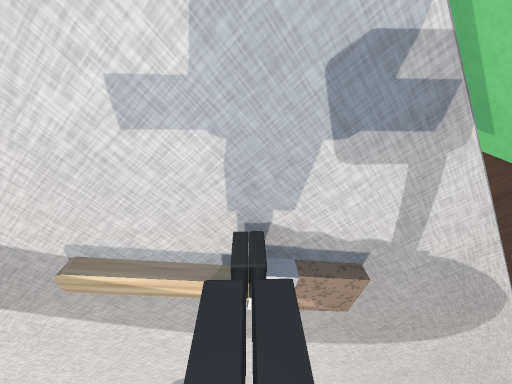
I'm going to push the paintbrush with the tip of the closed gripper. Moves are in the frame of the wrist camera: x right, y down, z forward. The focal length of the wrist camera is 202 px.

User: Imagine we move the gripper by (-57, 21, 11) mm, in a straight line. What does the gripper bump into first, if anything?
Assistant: The paintbrush

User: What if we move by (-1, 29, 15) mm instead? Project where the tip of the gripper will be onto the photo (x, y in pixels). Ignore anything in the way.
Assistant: (248, 288)

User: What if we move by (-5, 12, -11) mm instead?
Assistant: (238, 279)

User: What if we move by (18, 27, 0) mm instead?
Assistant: (281, 297)

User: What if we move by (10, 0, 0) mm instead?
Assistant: (266, 248)
